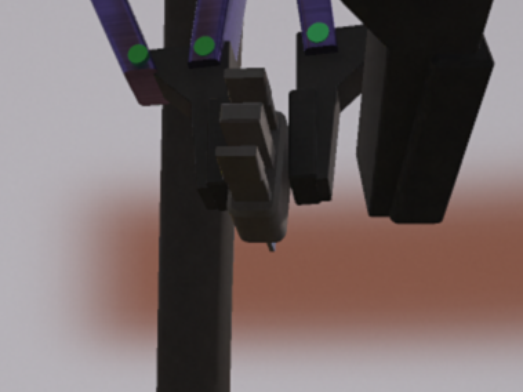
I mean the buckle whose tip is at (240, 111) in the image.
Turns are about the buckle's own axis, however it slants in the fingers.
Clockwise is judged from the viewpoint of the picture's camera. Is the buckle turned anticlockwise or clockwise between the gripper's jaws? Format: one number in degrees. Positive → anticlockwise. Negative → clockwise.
-5
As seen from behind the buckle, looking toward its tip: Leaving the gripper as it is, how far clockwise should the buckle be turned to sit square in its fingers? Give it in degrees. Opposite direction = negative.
5
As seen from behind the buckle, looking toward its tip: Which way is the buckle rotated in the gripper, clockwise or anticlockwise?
Anticlockwise
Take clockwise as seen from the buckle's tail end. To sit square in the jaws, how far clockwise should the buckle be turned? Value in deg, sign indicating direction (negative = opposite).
5
